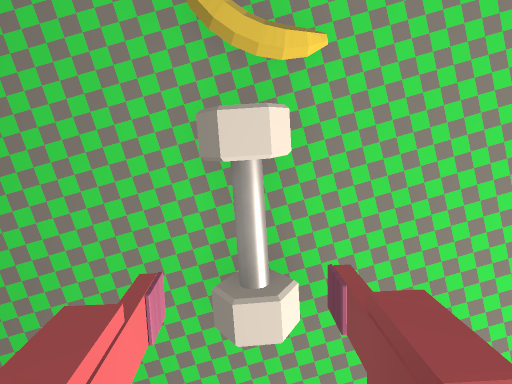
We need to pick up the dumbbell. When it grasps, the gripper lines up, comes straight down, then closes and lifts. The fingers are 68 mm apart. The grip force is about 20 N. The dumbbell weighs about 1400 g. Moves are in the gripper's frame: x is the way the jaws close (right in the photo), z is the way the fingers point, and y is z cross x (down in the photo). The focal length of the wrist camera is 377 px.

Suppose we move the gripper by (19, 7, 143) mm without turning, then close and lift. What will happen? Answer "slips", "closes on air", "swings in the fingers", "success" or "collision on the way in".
success
